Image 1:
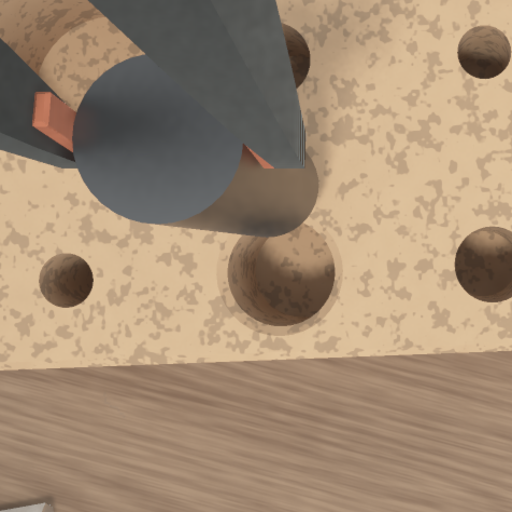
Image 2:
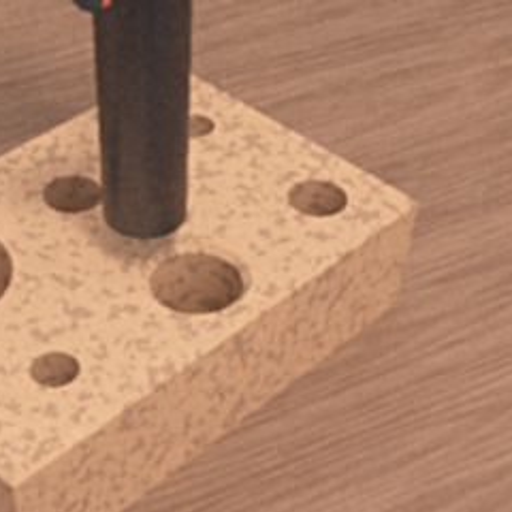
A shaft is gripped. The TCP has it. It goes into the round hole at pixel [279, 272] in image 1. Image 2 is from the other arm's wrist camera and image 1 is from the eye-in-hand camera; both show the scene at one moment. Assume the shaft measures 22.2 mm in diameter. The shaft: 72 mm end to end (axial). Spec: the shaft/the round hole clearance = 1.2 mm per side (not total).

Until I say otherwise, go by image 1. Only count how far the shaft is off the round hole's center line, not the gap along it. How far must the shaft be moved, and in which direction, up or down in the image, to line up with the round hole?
19 mm down
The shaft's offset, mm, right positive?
-1 mm
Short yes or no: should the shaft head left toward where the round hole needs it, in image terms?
No
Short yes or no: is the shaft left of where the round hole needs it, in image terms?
Yes
